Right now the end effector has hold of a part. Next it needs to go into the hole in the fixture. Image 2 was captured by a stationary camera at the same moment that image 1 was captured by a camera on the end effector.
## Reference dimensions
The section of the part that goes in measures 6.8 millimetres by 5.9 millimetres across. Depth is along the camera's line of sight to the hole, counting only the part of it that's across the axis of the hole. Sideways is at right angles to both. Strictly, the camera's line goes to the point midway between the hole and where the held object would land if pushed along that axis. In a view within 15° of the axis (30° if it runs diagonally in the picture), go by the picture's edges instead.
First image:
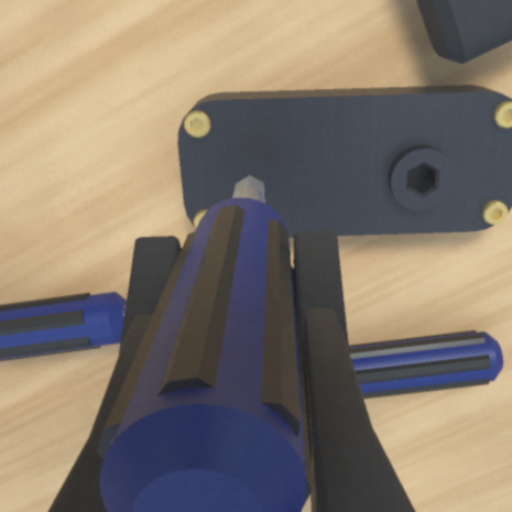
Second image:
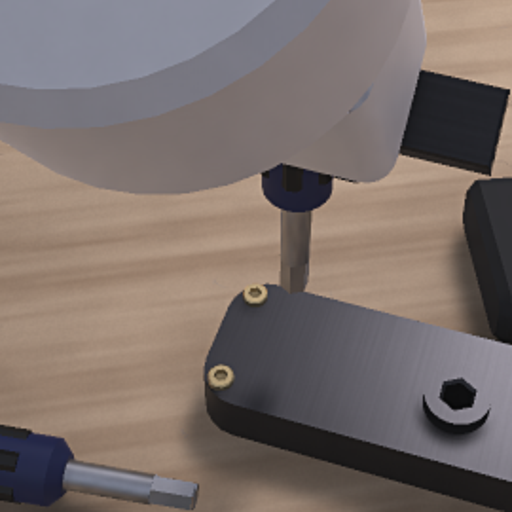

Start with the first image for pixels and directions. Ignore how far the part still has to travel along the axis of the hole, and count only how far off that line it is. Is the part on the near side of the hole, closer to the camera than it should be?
Yes

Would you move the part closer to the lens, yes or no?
No

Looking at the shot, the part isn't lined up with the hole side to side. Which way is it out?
Left

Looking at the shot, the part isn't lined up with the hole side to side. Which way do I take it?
Right

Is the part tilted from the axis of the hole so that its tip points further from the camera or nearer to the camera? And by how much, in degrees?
2° further

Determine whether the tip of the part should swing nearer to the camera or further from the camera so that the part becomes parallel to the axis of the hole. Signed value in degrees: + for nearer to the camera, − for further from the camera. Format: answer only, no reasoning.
2

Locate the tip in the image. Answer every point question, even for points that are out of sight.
(250, 190)

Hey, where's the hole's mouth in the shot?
(422, 180)

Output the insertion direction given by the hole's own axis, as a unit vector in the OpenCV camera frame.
[-0.02, -0.40, 0.92]

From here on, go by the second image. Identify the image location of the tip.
(294, 284)

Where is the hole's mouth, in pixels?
(458, 394)

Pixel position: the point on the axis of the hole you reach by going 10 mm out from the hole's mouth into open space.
(462, 369)

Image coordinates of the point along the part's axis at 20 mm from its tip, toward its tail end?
(296, 226)

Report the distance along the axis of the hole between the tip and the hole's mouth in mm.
19.4 mm

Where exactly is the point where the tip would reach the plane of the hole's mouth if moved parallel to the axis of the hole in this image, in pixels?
(292, 333)

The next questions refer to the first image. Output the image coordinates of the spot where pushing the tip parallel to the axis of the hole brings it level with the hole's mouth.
(253, 167)

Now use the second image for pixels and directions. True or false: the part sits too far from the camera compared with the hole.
True

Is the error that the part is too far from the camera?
Yes
